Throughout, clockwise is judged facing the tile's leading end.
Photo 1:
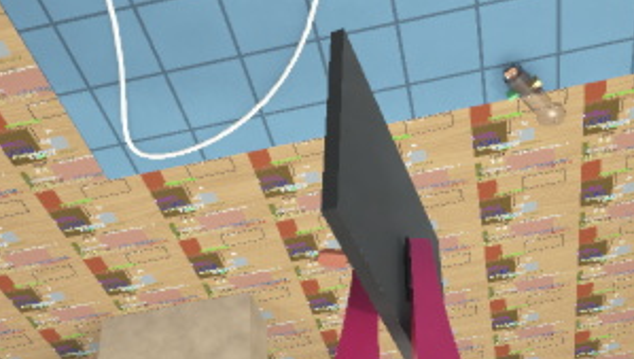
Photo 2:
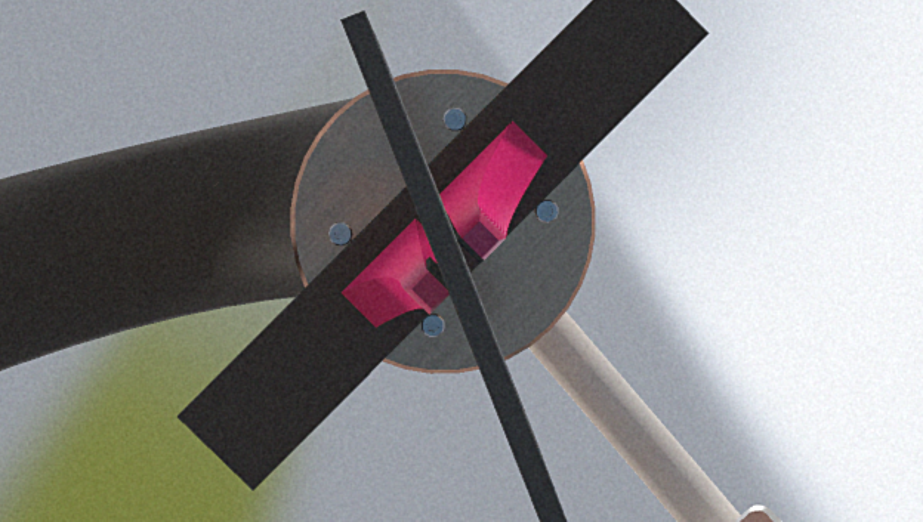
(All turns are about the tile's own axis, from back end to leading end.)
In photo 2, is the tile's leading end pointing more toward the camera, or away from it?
toward
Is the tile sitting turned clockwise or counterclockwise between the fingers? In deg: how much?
clockwise, 23°
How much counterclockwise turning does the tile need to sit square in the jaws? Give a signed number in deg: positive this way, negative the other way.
23
